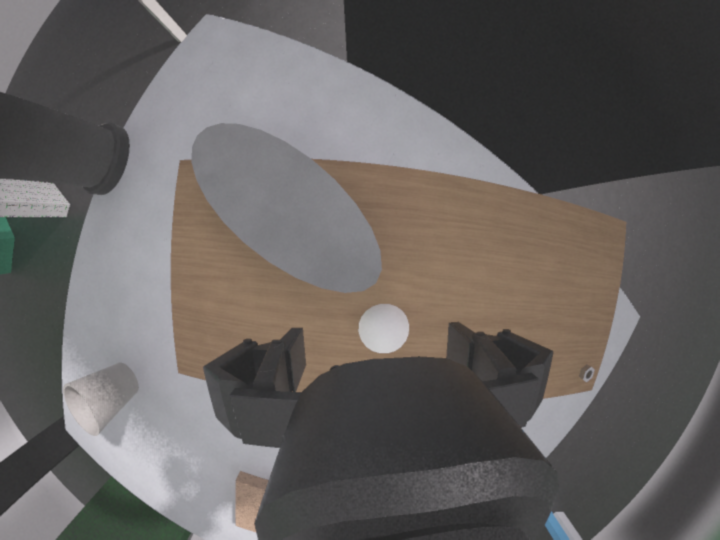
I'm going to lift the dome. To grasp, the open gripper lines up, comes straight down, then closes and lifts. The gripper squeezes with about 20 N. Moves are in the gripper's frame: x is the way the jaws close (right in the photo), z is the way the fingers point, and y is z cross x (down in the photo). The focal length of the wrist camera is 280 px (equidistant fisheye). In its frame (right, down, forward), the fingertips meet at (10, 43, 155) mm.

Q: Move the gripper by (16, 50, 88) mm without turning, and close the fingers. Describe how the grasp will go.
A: It slips out as the fingers close.
